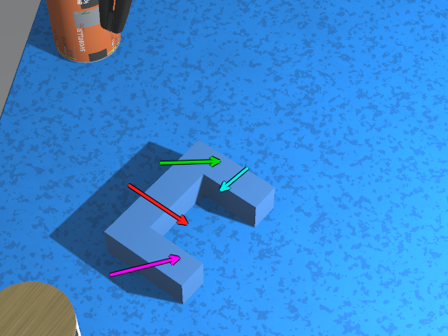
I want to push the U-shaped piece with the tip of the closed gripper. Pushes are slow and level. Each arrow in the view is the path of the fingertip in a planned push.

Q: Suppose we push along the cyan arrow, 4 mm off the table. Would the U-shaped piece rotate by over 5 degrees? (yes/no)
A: no
